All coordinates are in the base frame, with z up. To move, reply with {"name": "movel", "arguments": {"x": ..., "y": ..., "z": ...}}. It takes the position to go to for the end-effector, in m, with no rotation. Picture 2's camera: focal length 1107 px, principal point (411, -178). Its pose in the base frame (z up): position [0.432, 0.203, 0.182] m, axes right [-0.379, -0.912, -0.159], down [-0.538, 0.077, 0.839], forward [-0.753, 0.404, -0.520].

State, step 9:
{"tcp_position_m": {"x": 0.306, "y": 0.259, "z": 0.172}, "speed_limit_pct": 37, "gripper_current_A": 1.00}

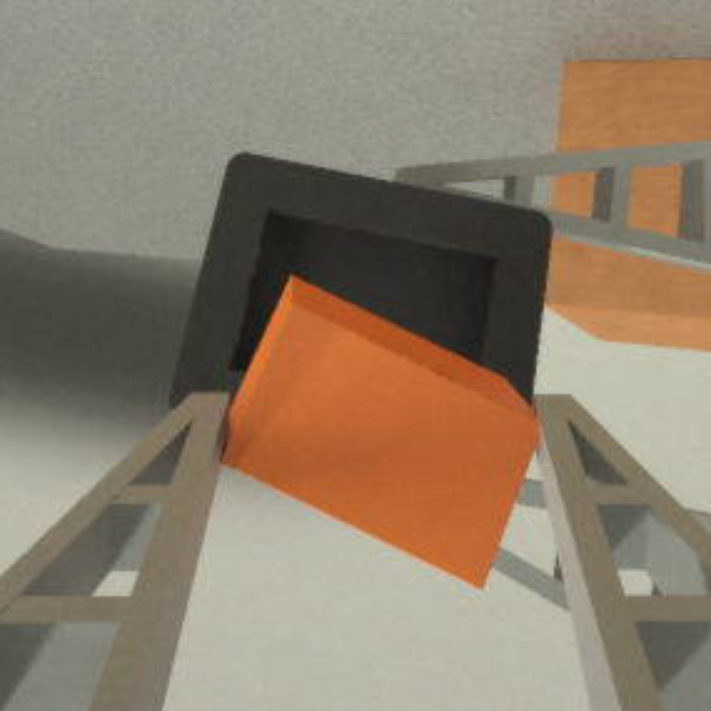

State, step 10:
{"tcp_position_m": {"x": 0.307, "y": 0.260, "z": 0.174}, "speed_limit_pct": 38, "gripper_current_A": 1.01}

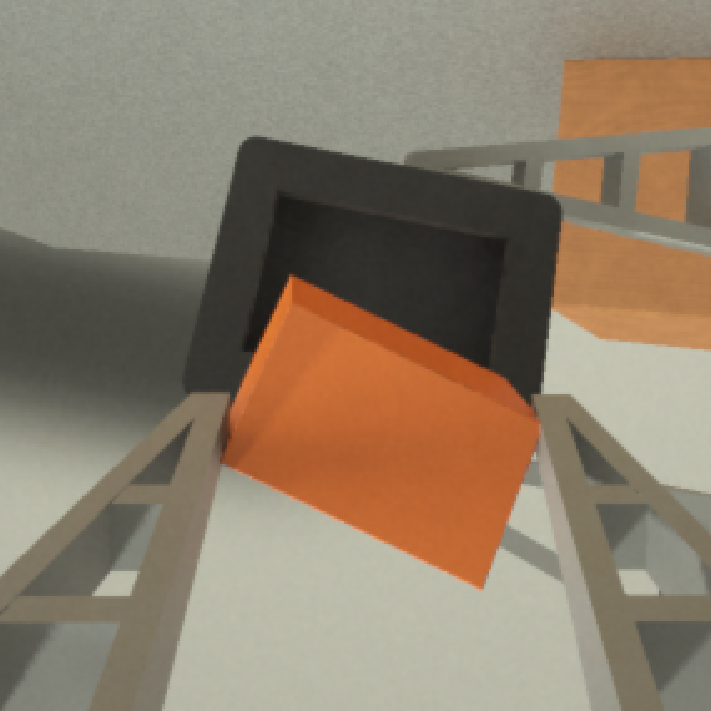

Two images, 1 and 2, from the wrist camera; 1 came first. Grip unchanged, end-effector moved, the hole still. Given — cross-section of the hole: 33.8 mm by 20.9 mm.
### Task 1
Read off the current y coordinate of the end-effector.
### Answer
0.260 m

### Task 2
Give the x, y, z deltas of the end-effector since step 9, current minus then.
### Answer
{"x": 0.001, "y": 0.001, "z": 0.002}

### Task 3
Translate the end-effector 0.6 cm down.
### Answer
{"name": "movel", "arguments": {"x": 0.307, "y": 0.260, "z": 0.168}}

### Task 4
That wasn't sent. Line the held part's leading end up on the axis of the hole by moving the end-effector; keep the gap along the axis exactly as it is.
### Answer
{"name": "movel", "arguments": {"x": 0.308, "y": 0.260, "z": 0.162}}
